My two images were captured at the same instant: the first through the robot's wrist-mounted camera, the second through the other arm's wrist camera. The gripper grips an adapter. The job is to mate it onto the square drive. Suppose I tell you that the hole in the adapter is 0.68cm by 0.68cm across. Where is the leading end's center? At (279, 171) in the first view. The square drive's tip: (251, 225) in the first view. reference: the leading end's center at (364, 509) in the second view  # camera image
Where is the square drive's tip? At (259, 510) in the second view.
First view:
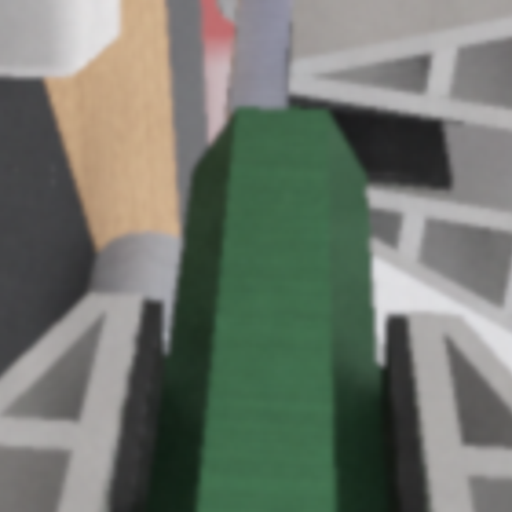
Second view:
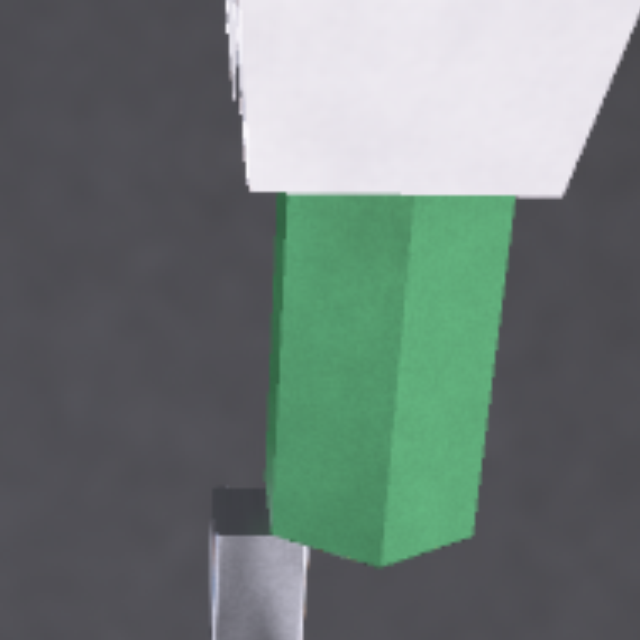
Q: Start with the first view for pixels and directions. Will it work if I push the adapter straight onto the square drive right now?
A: No. Shift the adapter 2.1 mm to the left and 6.8 mm further from the camera. Then slide it straight on.
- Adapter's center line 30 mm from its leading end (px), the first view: (268, 437)
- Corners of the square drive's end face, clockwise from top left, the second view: (211, 487), (302, 488), (310, 535), (213, 535)
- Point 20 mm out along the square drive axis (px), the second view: (271, 226)
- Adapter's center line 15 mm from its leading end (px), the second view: (382, 295)
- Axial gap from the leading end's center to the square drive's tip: 1.5 mm
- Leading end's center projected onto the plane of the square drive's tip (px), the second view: (362, 528)
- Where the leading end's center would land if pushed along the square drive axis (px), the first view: (279, 161)
